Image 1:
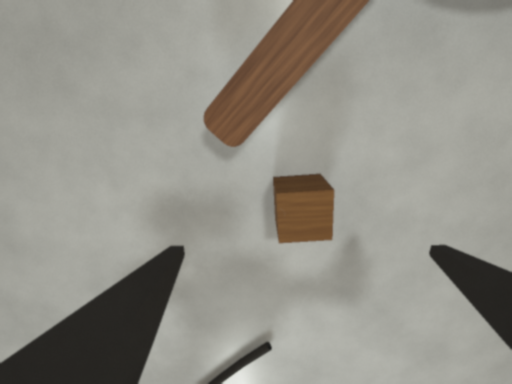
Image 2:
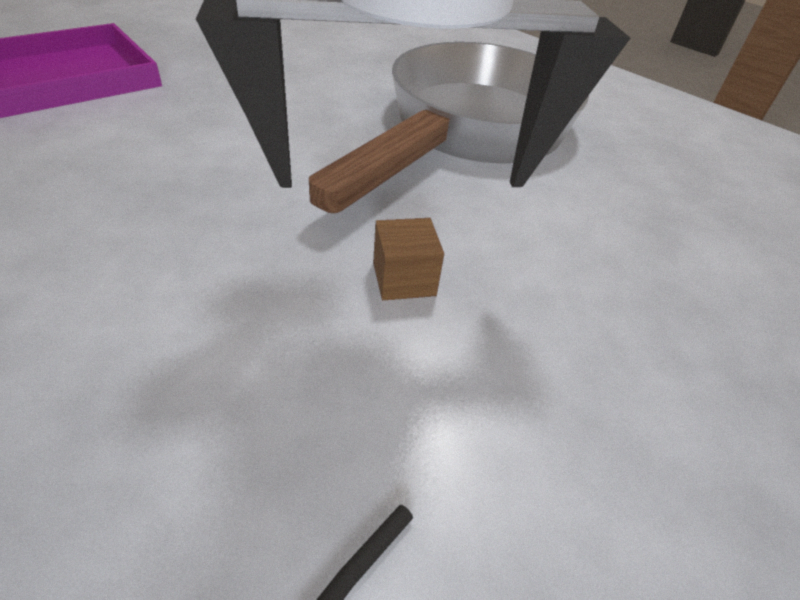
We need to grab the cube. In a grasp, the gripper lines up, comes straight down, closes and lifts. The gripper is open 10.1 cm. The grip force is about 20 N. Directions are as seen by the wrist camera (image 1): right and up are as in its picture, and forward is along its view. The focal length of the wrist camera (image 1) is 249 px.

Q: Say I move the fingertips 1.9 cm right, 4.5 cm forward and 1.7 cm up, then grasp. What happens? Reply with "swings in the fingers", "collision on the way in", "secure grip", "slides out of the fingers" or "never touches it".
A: secure grip
